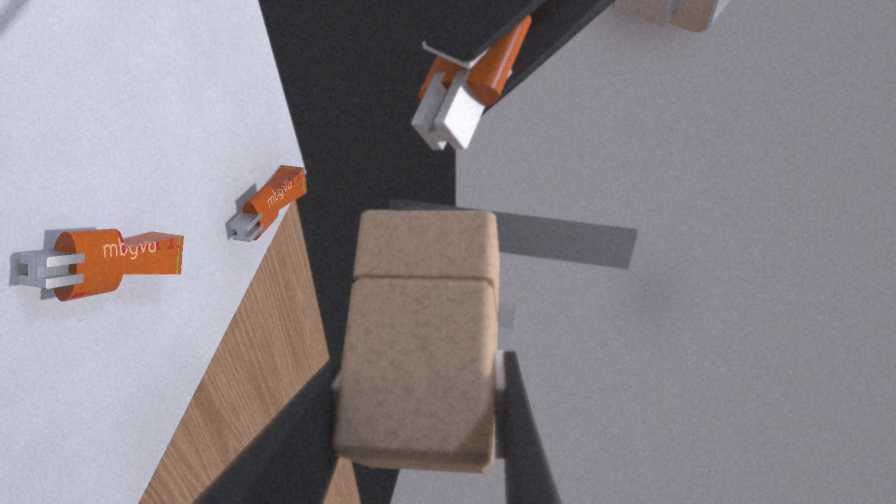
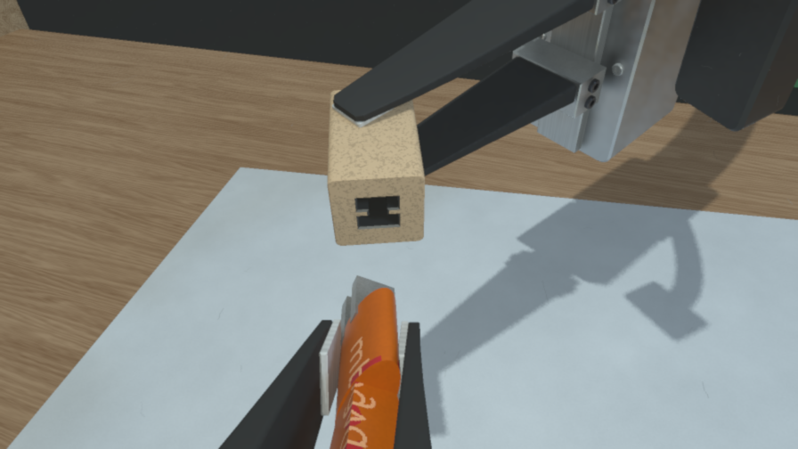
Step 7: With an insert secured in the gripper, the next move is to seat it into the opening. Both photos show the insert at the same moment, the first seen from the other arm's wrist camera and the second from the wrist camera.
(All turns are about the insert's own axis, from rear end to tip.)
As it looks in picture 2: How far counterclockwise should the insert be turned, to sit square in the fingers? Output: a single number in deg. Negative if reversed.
24
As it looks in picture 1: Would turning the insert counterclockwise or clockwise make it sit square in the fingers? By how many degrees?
Clockwise, 24°
